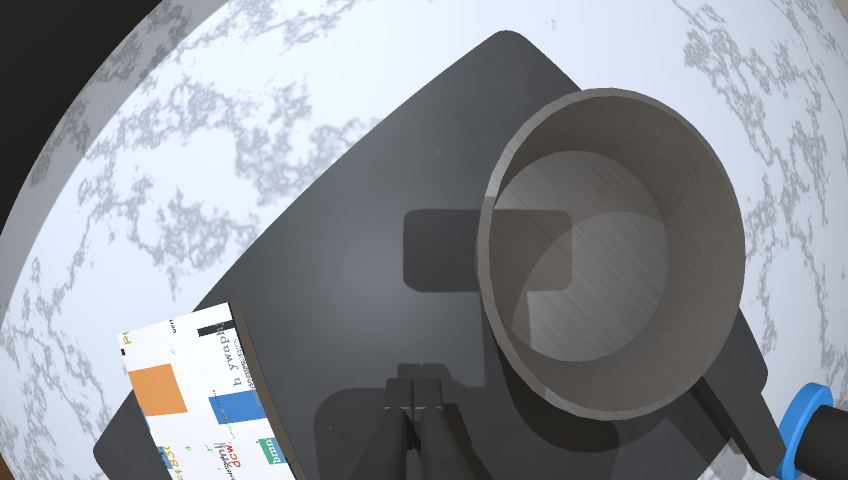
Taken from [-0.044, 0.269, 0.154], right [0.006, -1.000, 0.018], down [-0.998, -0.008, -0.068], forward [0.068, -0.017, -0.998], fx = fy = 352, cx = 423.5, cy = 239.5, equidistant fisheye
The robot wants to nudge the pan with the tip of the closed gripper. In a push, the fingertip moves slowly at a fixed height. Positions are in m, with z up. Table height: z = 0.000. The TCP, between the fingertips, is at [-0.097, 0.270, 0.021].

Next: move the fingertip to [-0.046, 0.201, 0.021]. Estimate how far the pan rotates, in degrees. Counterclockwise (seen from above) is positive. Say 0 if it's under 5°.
-10

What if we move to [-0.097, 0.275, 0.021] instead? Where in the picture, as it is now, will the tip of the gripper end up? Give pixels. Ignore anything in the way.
[403, 398]

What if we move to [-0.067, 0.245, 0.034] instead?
[485, 330]

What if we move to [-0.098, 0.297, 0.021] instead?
[346, 397]

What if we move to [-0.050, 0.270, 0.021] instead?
[414, 279]

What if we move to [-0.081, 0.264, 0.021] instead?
[430, 358]

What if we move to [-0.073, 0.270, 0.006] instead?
[414, 331]

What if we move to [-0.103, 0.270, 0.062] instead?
[412, 465]
